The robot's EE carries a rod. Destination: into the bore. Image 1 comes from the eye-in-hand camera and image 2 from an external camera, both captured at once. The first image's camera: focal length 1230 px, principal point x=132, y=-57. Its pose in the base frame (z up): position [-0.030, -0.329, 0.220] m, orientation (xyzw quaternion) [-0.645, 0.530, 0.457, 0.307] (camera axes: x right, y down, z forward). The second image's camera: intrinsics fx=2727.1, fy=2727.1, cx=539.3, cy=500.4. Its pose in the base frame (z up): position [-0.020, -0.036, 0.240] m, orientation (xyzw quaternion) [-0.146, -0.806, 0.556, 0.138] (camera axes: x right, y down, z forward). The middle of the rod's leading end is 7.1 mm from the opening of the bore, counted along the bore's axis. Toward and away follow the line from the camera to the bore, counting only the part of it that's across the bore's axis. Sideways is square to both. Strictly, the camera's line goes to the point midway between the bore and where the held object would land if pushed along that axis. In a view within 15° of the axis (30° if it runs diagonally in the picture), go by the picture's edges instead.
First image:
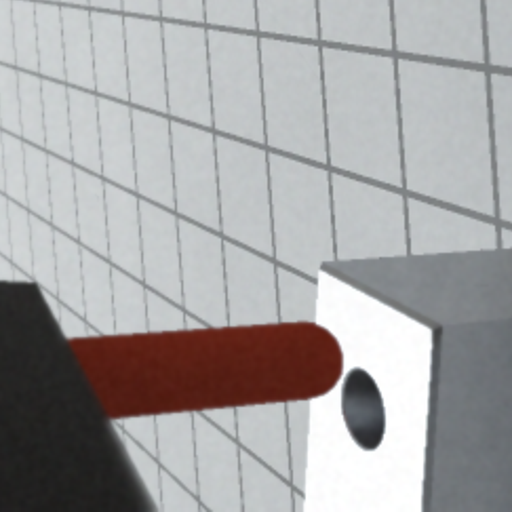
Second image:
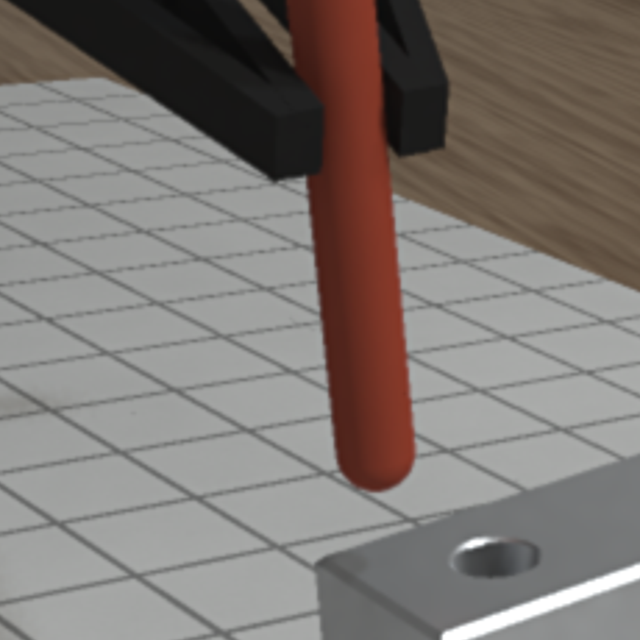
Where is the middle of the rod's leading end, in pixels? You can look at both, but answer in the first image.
x=338, y=357
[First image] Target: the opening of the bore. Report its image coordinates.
x=362, y=408
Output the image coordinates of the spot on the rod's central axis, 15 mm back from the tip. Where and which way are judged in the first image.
x=197, y=369
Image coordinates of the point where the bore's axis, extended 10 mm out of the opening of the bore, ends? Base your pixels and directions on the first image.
x=277, y=420
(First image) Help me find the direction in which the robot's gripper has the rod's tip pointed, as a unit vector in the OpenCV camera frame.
[0.91, 0.06, 0.40]
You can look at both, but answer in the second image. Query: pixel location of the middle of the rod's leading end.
x=379, y=487
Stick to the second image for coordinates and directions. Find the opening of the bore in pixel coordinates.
x=495, y=557
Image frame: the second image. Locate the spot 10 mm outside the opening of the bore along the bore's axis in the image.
x=489, y=452
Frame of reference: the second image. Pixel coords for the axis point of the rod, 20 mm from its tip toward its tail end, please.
x=357, y=270
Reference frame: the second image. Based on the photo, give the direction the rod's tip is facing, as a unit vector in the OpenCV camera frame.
[0.07, 0.90, 0.42]
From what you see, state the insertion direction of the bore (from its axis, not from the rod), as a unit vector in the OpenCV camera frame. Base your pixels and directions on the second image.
[0.05, 0.91, 0.41]
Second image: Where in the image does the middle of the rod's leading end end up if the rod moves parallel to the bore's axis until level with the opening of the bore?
x=384, y=562
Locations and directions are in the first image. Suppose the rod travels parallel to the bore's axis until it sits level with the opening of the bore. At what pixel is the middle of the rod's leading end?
x=400, y=350
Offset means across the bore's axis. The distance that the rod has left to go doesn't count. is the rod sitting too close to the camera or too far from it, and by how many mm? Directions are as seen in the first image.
too close to the camera, 8.3 mm
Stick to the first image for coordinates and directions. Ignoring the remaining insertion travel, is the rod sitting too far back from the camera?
No.
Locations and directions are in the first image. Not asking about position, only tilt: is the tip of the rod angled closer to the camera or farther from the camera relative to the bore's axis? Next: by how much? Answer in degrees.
1 deg farther
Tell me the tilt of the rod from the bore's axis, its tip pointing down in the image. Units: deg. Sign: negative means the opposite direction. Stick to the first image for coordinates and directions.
1
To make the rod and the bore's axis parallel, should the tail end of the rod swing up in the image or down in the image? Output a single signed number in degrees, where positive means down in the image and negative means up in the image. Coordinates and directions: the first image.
1
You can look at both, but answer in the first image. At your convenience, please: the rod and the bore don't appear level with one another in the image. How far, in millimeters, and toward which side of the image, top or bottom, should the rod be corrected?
Toward the bottom, 5.0 mm
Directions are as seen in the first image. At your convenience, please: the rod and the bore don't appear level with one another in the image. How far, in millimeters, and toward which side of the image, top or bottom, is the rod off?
Toward the top, 5.0 mm
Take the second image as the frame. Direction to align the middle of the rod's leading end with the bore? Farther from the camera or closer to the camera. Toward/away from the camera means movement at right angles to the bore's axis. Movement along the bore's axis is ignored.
Closer
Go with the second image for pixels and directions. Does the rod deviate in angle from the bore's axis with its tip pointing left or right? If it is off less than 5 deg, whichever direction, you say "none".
none
